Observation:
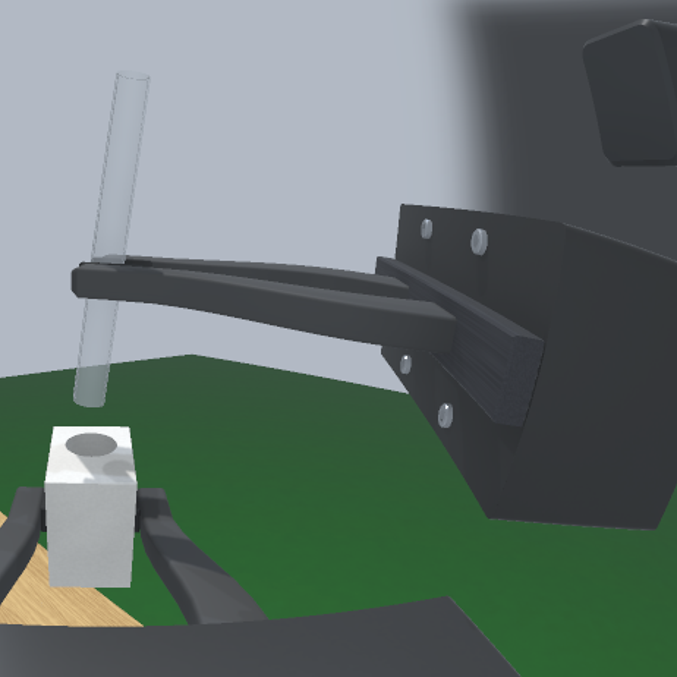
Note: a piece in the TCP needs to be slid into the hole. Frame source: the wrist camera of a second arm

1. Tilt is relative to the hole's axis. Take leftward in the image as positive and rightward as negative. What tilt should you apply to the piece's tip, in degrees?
-7°
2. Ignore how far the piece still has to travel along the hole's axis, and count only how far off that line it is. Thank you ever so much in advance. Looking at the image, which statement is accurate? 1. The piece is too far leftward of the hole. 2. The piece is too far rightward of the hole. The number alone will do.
1
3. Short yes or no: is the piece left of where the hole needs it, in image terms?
Yes
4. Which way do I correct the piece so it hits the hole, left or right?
right
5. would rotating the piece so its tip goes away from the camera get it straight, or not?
yes
